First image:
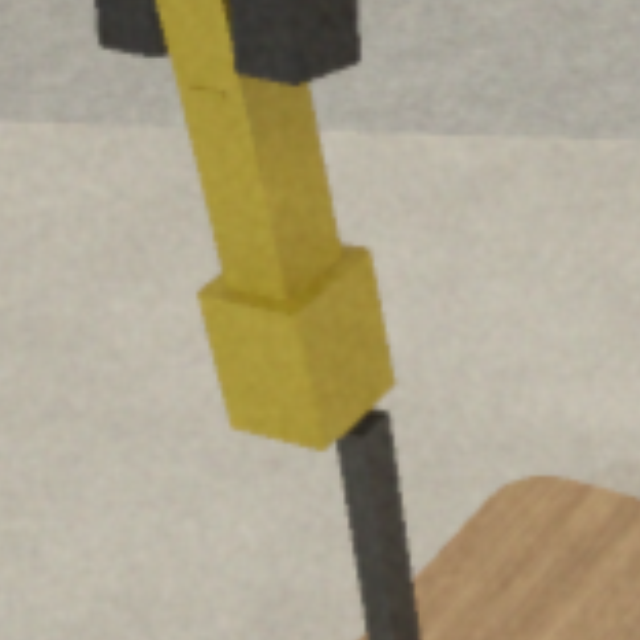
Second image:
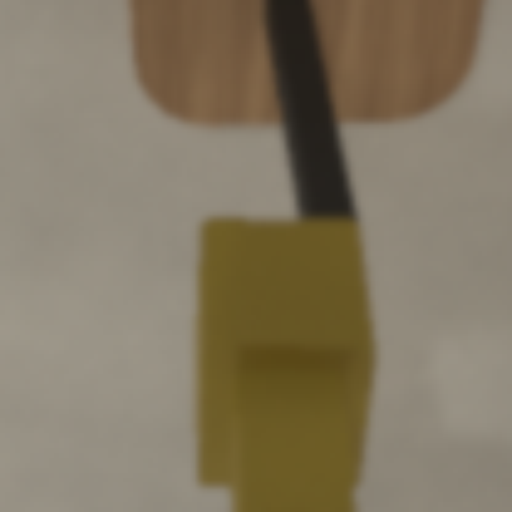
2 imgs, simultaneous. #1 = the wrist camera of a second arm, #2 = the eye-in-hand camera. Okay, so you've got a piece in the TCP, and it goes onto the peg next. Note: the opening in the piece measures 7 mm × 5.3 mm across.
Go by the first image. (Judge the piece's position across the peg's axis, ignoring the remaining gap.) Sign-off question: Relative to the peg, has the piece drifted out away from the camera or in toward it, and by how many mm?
Out away from the camera, 3 mm
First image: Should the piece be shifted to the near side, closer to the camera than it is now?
Yes
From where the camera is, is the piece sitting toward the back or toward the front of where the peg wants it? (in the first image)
back
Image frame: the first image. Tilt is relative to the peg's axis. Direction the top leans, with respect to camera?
Away from the camera.
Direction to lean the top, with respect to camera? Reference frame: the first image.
Toward the camera.
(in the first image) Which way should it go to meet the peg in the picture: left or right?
Right
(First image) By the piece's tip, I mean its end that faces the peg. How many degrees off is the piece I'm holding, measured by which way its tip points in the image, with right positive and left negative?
2°
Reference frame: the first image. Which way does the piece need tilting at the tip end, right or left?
Left
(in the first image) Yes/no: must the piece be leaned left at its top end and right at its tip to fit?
no
